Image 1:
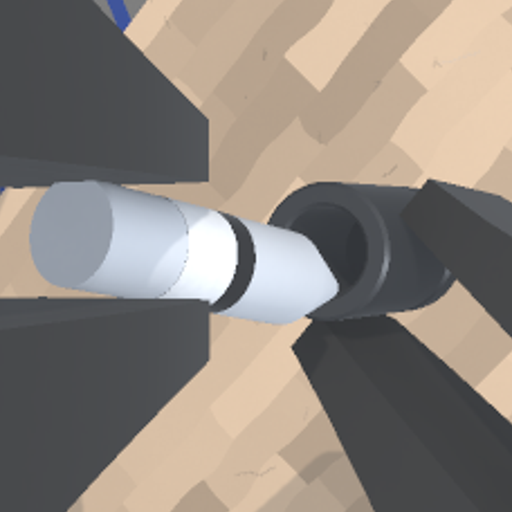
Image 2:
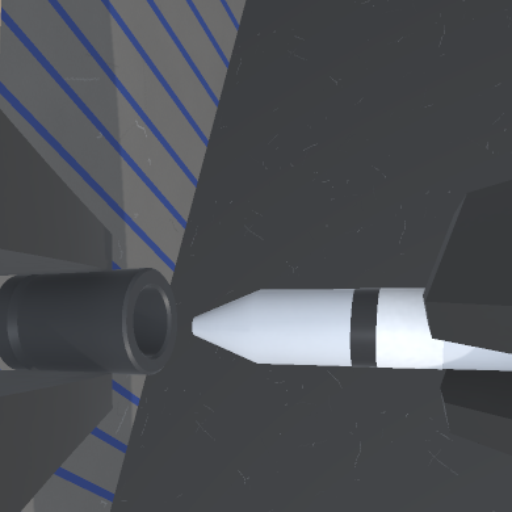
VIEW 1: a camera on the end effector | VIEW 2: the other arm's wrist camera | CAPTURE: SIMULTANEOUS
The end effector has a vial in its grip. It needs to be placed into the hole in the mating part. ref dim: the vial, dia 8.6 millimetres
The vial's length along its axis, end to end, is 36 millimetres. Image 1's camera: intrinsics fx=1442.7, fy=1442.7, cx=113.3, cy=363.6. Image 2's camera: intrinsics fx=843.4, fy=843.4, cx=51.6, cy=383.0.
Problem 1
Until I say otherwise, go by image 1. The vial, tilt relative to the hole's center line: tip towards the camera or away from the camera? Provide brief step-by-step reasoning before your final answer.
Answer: Tip at [328, 287]
30 mm back along its center line: [124, 243]
If it were straight, that would be at [167, 301]
The difference has a component of 43.7 px away from the camera
At about 10.87 px/mm, that's 43.7 / 10.87 = 4.0 mm
Its tail end leans asin(4.0 / 30) = 8° that way, so its tip points towards the camera
=> towards

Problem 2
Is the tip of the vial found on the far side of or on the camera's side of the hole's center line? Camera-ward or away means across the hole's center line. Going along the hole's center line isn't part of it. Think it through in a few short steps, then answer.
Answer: Image 1: tip at [328, 287], hole at [322, 251]
Image 2: tip at [194, 326], hole at [153, 321]
Let g be the gap along the axis, d the offset away from image 1's camera, and s the offset downward in image 1
s ≈ 3.6 mm
In image 1 it looks -0.5 mm out along the axis: 0.42 g + 0.91 d - 0.03 s = -0.5
In image 2 it looks 5.0 mm out along the axis: 0.87 g + 0.36 d - 0.35 s = 5.0
Solving: g = 9.1 mm, d = -4.6 mm
=> camera's side

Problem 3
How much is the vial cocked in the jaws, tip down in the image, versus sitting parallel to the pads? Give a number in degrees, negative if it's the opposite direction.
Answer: +9

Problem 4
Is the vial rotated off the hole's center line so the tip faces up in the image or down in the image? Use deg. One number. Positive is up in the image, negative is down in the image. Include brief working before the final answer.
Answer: Tip at [328, 287]
30 mm back along its center line: [124, 243]
If it were straight, that would be at [167, 301]
The difference has a component of 60.2 px up in the image
At about 12.78 px/mm, that's 60.2 / 12.78 = 4.7 mm
Its tail end leans asin(4.7 / 30) = 9° that way, so its tip points down in the image
=> -9

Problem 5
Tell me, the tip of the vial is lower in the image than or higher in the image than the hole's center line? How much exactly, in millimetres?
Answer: lower, 3.6 mm

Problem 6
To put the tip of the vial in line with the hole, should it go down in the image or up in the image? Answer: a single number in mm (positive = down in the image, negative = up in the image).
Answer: -3.6
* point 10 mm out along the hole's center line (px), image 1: [278, 253]
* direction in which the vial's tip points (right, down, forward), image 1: [0.65, 0.08, 0.76]
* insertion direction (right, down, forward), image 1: [0.54, -0.08, 0.84]
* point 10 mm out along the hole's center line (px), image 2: [222, 320]
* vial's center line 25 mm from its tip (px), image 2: [420, 328]
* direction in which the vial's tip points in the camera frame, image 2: [-0.91, -0.04, 0.42]
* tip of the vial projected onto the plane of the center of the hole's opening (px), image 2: [130, 326]
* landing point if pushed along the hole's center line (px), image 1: [366, 284]

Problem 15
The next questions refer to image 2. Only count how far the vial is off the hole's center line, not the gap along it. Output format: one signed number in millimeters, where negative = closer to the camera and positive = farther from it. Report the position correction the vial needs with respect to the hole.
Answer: 5.8

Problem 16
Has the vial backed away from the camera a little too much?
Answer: No

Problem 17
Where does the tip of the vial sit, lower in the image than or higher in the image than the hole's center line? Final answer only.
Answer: lower

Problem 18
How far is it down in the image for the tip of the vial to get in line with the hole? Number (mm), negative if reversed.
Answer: -0.6
